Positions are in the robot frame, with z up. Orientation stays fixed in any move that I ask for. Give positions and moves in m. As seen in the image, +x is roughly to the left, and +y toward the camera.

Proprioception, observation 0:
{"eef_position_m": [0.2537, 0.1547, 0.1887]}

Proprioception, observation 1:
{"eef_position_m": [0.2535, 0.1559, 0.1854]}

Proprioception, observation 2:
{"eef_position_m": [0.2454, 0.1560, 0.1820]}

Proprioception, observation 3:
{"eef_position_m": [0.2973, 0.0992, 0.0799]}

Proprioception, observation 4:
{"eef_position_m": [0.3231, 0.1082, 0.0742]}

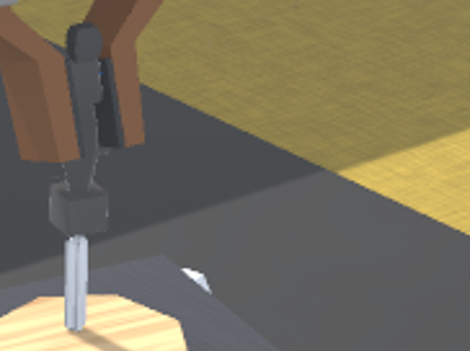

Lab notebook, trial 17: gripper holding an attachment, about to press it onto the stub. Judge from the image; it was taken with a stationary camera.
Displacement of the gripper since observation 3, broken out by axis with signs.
[0.0258, 0.0090, -0.0057]
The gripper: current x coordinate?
0.3231 m
